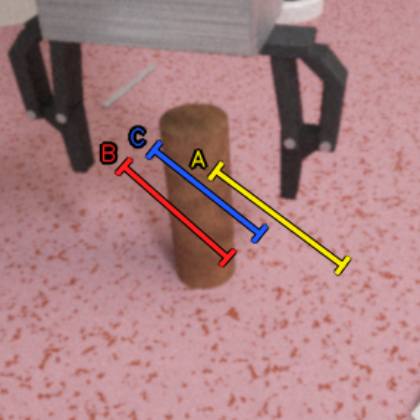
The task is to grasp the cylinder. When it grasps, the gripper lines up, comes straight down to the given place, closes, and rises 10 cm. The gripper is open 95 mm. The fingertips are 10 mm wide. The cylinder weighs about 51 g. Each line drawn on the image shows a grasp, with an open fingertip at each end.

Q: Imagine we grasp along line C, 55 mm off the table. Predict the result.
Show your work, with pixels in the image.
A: Open fingertips: (154, 149) and (259, 233)
Way in: clear.
The fingers overlap it by 41 mm from their tips.
Width at the pads: 34 mm
Once gripped, the pads press on it head-on.
Weight: about 51 g
Center of mass: (200, 199), 2 mm horizontally from the middle of where it's gripped
The pads can hold that.
Answer: It's held firmly, and lifts cleanly.
